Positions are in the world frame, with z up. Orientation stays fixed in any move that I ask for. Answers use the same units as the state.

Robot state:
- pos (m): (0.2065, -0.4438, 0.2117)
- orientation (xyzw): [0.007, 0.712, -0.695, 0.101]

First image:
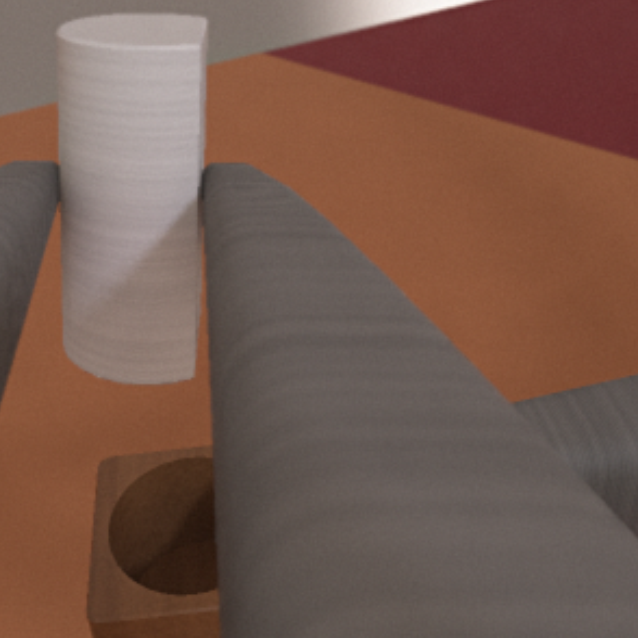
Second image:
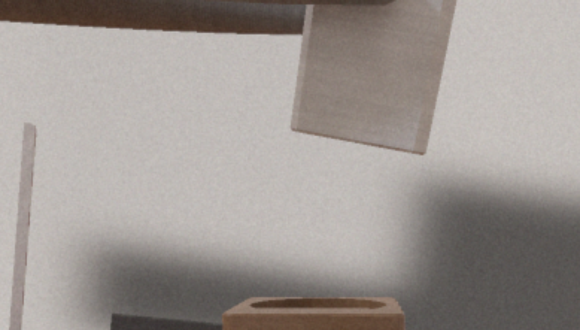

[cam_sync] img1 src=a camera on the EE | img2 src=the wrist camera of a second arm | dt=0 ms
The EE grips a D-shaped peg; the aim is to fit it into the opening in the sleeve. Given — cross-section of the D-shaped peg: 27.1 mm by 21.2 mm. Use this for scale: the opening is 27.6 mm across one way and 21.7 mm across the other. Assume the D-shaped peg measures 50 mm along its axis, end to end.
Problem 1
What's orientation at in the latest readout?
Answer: [0.007, 0.712, -0.695, 0.101]
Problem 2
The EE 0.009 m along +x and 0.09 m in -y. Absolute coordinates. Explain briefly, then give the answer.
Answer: Now at (0.2065, -0.4438, 0.2117)
Move by (0.0090, -0.0900, 0.0000)
x: 0.2065 + 0.0090 = 0.2155
y: -0.4438 - 0.0900 = -0.5338
z: 0.2117 + 0.0000 = 0.2117
=> (0.2155, -0.5338, 0.2117)
